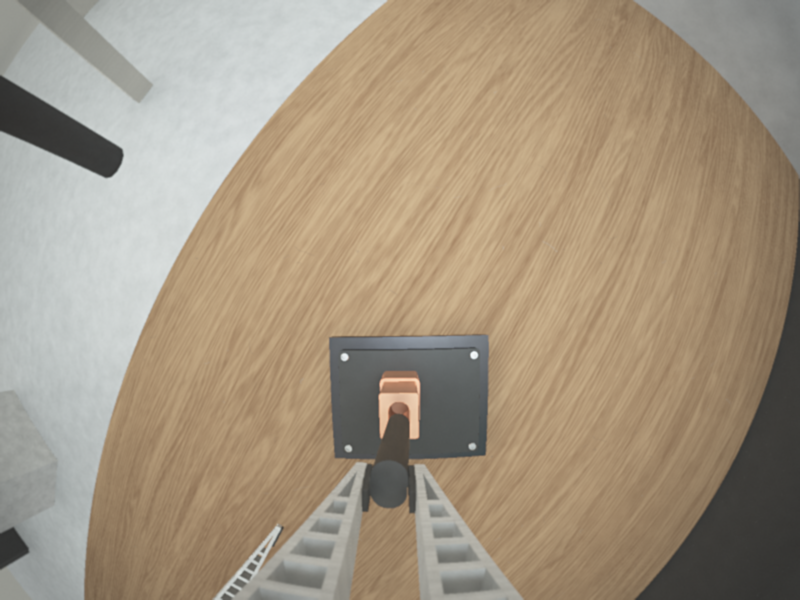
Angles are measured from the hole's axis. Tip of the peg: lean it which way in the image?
Left
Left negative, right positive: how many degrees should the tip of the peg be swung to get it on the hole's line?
-2°
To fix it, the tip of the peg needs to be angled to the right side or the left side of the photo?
It needs to be angled to the left side.
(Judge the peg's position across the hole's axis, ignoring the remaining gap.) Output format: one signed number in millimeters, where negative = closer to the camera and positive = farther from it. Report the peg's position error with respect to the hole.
-1
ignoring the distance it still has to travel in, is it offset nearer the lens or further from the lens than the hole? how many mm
nearer the lens, 1 mm
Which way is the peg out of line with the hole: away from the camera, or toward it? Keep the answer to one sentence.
It is out of line toward the camera.
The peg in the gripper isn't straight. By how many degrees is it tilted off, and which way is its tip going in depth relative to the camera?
5°, tip away from the camera
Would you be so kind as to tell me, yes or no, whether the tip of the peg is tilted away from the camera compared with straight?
Yes
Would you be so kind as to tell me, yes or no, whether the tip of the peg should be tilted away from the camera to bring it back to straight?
No
